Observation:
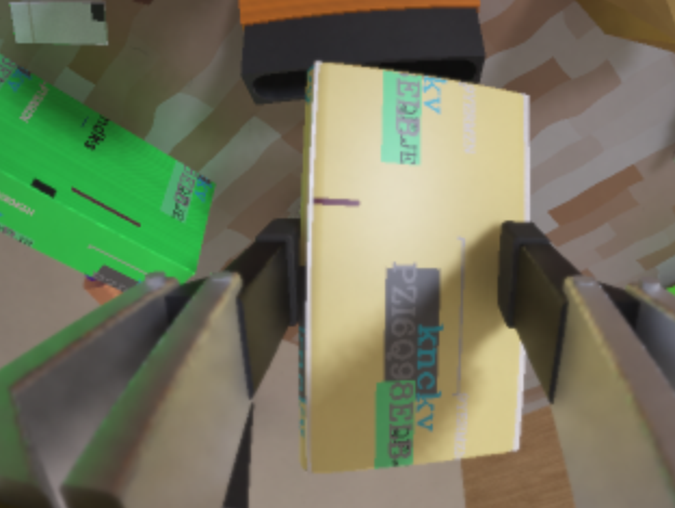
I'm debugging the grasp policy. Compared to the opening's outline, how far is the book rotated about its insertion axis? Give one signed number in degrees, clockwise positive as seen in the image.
20°
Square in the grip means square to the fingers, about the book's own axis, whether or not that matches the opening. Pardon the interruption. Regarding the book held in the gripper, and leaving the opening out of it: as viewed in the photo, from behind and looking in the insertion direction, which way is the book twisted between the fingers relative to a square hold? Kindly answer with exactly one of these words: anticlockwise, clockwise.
clockwise
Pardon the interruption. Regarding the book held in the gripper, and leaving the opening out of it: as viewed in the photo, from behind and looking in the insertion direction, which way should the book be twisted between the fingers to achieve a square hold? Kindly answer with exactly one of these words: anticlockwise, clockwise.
anticlockwise
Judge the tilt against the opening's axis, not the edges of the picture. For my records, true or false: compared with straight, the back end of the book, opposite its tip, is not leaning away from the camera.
False
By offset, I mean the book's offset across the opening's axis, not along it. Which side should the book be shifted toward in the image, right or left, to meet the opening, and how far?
Left, 18.2 mm
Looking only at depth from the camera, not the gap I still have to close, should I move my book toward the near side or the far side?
Toward the far side.
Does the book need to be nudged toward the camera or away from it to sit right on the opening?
Away from it
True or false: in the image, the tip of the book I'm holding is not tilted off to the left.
True
